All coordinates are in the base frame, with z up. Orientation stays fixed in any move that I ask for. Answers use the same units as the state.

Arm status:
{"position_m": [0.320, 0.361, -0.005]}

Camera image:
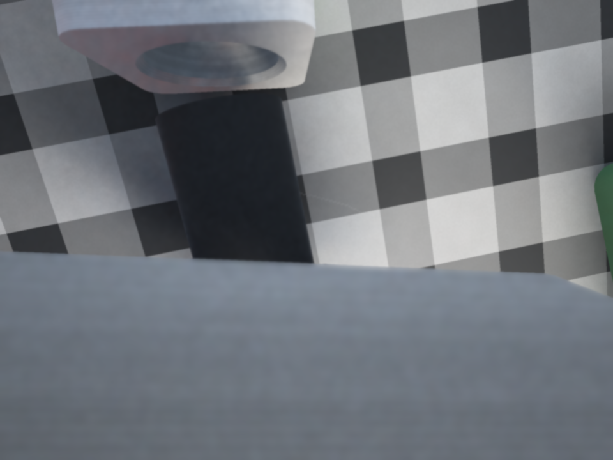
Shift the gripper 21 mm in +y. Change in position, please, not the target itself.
[0.000, 0.021, 0.000]
